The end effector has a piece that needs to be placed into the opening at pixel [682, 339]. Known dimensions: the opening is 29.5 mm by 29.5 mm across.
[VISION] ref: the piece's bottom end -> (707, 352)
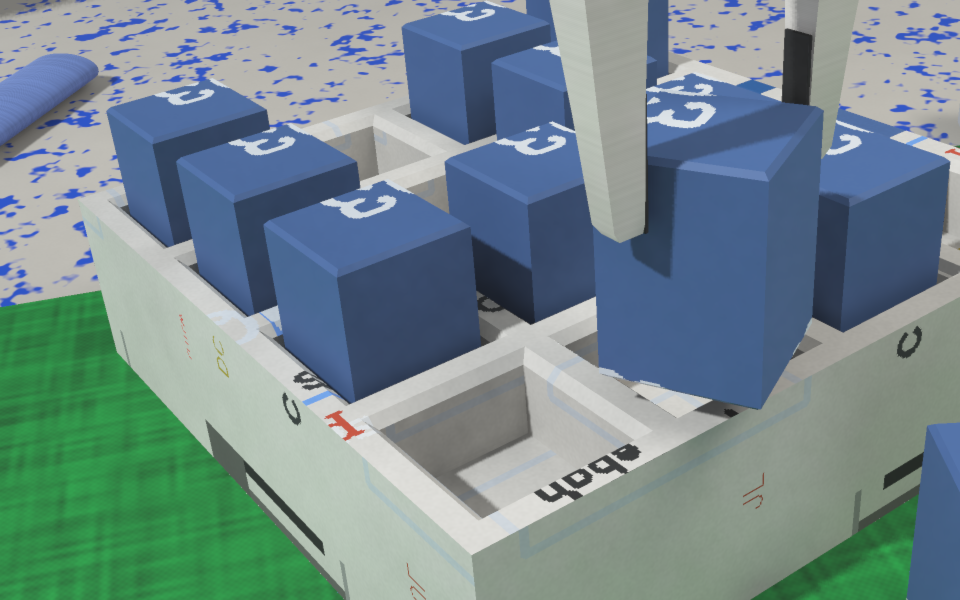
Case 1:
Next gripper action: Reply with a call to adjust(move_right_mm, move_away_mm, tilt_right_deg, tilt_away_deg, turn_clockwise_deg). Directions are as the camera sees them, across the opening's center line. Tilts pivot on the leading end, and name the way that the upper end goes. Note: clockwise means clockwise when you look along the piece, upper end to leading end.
adjust(-4.1, 14.2, 0, 0, 26)
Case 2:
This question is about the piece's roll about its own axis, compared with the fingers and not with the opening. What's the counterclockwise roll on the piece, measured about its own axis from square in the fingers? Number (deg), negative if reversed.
26
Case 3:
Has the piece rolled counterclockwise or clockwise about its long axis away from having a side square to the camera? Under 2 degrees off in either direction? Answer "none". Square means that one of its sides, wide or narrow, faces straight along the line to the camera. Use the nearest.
Clockwise
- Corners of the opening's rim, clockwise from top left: (563, 336), (686, 281), (805, 342), (677, 408)
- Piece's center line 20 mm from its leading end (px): (708, 243)
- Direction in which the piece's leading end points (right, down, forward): [0.08, 0.86, 0.50]
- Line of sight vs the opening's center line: 58 degrees
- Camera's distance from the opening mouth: 22.6 cm
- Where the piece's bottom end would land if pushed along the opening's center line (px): (706, 385)
